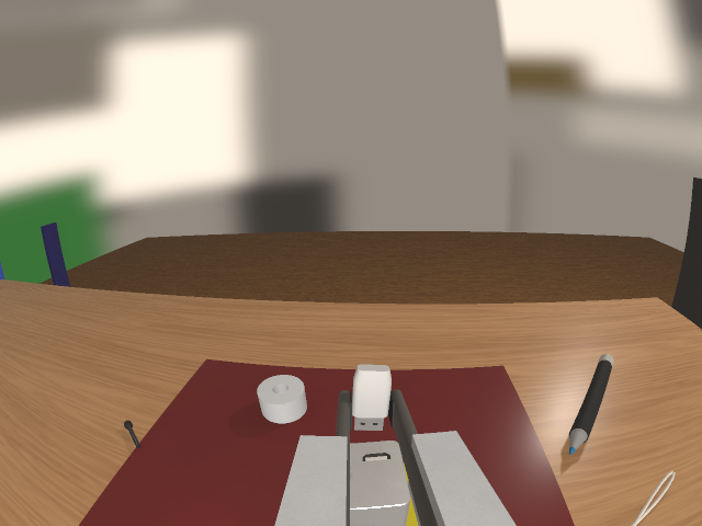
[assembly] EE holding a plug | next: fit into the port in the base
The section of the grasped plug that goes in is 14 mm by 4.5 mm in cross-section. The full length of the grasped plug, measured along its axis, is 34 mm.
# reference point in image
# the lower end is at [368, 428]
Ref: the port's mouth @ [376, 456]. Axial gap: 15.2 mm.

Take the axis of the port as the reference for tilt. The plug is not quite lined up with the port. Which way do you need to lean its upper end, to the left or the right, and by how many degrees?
To the left, 4.7°
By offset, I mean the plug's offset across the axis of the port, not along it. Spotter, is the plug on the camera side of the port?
No
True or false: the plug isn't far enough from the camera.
False
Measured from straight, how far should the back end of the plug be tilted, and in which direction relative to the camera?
10.8°, toward the camera
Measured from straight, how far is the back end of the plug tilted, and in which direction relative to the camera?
10.8°, away from the camera
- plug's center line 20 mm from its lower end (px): [371, 394]
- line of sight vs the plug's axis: 54.6°
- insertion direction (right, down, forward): [0.04, 0.95, 0.30]
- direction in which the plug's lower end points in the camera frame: [-0.05, 0.99, 0.12]
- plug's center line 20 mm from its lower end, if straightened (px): [367, 399]
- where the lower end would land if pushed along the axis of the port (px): [368, 447]
